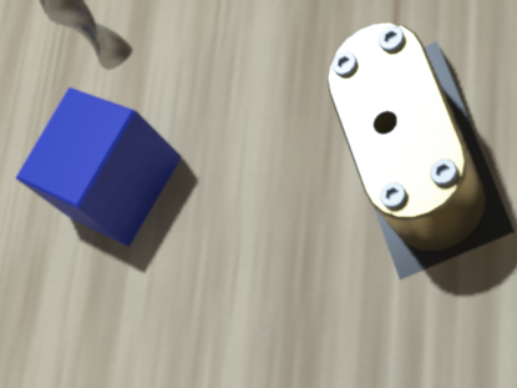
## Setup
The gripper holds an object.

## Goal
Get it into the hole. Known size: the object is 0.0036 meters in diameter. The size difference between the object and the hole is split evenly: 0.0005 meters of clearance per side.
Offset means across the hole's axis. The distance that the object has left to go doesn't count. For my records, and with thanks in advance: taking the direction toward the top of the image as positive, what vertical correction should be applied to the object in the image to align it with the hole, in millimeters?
+19.8 mm
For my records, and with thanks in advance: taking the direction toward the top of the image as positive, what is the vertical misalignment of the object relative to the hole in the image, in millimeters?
-19.8 mm
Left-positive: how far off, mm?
11.0 mm
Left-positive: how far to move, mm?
-11.0 mm
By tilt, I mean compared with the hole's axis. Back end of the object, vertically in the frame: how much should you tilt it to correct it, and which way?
2°, down
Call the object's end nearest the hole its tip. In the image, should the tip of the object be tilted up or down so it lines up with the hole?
up
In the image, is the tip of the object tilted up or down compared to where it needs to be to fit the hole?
down
